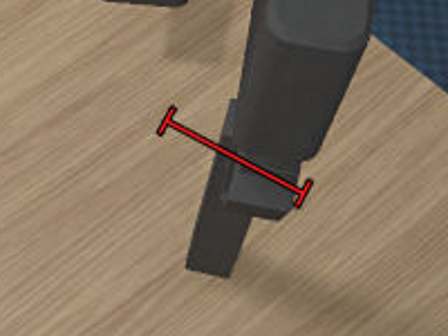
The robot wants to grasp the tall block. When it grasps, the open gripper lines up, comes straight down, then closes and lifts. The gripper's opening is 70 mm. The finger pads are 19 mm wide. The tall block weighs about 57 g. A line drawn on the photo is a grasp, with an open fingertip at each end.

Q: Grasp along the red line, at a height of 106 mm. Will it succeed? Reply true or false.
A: true
